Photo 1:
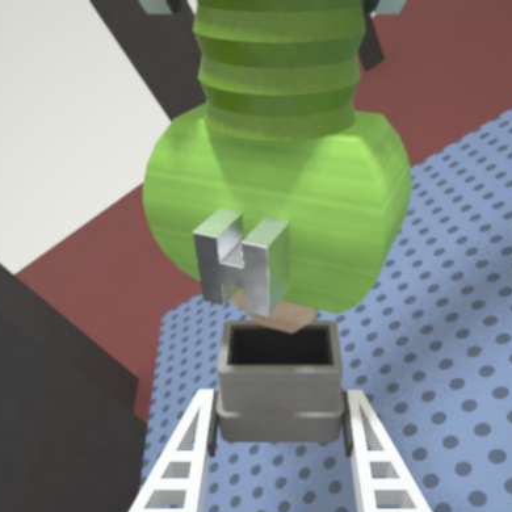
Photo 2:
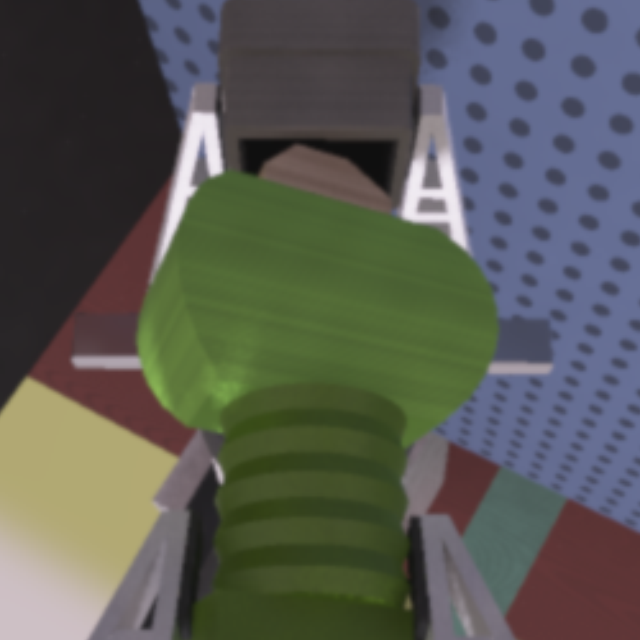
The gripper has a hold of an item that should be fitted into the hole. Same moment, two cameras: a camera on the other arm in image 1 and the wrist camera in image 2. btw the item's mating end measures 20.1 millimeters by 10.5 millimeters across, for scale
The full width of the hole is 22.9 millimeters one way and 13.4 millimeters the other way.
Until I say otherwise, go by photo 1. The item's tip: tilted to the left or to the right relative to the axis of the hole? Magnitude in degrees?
0 deg

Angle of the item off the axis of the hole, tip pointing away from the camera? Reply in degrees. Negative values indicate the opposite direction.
0

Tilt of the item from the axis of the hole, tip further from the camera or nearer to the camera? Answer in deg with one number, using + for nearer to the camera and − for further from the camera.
0

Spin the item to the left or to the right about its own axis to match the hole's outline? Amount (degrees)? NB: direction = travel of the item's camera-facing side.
22 deg right

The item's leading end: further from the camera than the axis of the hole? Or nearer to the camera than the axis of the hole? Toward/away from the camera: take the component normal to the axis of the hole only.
further

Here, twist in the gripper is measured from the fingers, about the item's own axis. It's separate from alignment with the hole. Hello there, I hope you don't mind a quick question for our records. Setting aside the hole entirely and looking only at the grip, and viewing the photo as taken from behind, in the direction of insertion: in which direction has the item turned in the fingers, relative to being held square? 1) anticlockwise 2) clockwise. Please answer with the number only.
2

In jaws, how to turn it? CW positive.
-22°
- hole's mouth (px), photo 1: (280, 344)
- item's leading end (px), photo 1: (279, 323)
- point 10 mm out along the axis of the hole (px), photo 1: (280, 309)
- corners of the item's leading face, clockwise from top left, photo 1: (267, 314), (299, 322), (292, 333), (260, 324)
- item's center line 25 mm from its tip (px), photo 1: (279, 223)
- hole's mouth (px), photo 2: (317, 172)
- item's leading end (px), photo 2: (316, 161)
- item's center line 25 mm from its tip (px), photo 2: (314, 305)
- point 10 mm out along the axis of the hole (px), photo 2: (316, 225)
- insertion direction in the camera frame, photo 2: [0.02, -0.95, 0.30]
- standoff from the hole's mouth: 0.002 m
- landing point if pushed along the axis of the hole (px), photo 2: (316, 150)
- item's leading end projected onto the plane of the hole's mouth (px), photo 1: (279, 330)

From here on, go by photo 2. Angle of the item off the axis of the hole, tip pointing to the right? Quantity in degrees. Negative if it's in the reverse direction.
0
